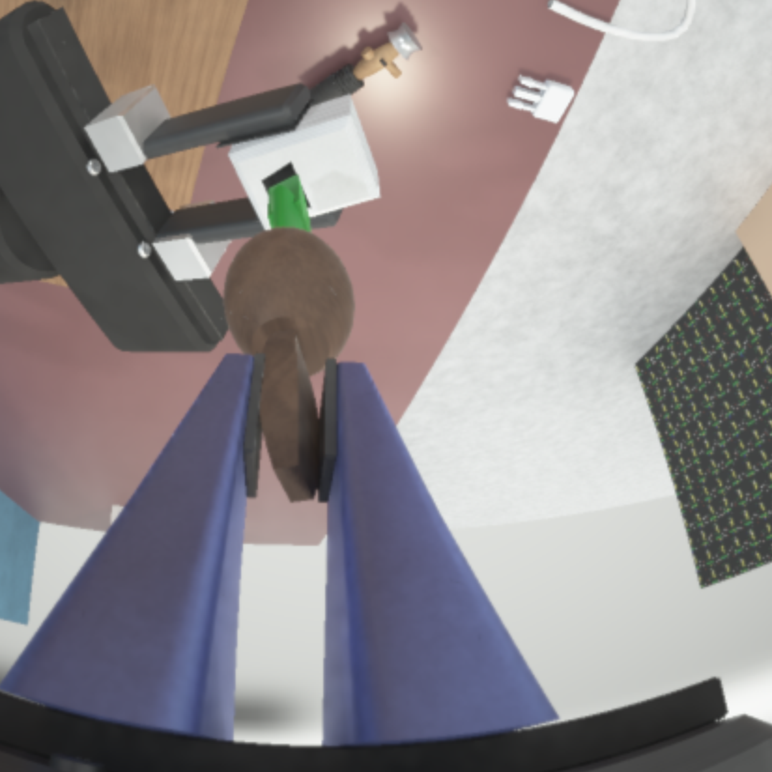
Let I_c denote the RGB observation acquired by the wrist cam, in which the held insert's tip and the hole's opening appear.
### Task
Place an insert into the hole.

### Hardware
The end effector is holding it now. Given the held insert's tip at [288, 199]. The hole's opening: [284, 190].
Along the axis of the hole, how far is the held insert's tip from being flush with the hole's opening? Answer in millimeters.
10.9 mm

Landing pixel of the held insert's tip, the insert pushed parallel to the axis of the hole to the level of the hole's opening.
[292, 177]

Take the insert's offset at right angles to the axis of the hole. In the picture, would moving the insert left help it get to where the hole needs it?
Yes

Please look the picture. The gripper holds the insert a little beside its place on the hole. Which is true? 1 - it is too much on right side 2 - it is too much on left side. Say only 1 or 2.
1

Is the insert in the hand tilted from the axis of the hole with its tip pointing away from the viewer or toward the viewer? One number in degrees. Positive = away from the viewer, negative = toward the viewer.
3

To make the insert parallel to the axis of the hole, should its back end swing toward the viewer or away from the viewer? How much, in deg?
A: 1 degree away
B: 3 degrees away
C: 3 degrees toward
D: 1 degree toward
B

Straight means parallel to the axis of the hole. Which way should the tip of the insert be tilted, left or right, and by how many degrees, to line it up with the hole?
Right, 5 degrees

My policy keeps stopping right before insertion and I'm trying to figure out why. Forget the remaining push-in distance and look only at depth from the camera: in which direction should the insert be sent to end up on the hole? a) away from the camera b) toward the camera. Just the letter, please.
a

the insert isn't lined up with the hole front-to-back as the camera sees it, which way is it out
forward, toward the camera

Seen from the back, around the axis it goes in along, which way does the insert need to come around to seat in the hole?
Counterclockwise

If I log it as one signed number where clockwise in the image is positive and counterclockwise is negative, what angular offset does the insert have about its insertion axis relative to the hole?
9°

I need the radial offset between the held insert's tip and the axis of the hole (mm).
4.6
